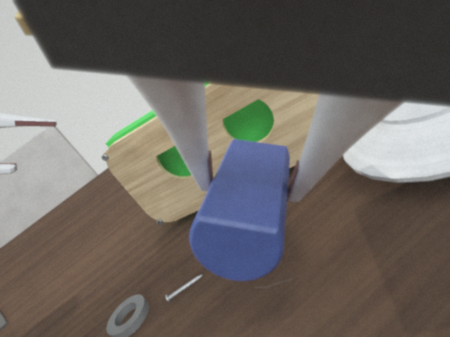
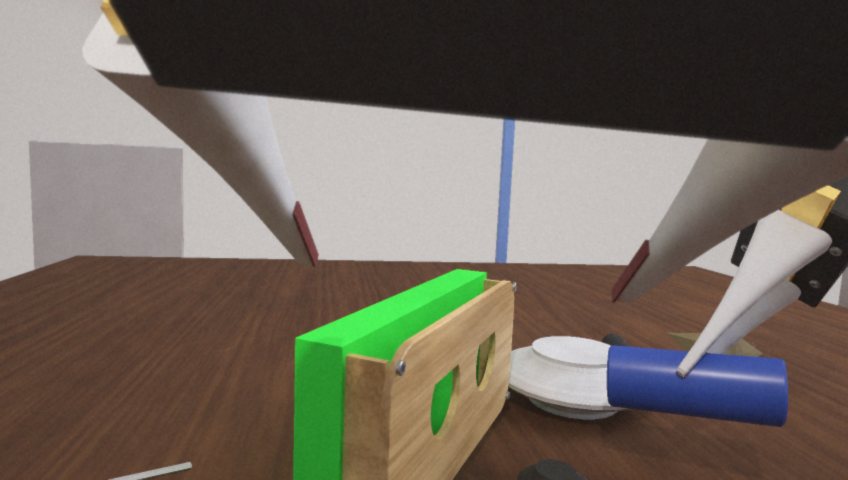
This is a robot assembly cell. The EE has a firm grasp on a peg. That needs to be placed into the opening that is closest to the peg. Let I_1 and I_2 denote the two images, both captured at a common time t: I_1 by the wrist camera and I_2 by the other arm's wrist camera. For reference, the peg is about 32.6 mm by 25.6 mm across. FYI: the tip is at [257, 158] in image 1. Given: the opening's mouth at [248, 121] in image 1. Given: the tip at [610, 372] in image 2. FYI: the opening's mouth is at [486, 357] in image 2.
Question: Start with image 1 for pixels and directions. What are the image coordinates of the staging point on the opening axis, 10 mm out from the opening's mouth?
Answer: [247, 127]
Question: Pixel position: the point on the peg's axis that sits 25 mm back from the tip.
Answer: [252, 180]
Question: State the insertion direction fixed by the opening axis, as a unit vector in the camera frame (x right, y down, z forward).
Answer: [0.12, -0.50, 0.86]
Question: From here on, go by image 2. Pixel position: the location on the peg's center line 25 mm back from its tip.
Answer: [664, 377]
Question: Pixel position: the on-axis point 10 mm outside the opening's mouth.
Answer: [504, 360]
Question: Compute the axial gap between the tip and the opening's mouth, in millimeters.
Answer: 61.1
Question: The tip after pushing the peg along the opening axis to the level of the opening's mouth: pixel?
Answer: [491, 352]
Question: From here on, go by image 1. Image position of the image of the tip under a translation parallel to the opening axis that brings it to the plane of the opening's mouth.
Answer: [261, 114]
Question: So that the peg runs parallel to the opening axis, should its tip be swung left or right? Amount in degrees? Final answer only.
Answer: 4° left
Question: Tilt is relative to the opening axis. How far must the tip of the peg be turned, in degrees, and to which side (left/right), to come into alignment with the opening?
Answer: 4 degrees, left
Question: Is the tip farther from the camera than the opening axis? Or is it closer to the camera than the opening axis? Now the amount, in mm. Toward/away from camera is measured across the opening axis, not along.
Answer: 6.1 mm closer
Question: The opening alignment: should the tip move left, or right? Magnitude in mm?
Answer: 8.4 mm left
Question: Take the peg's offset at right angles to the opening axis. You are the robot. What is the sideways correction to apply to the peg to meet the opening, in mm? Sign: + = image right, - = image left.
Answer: -8.4 mm
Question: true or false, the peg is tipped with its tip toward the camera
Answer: false
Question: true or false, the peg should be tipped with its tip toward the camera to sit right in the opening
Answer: true
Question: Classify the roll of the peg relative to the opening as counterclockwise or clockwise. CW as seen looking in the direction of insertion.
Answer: Clockwise
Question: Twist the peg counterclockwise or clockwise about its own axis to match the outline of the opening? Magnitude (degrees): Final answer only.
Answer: 36° counterclockwise
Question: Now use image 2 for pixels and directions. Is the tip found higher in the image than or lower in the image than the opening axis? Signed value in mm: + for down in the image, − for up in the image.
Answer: -3.2
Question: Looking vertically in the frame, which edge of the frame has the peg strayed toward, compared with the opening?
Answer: The top edge
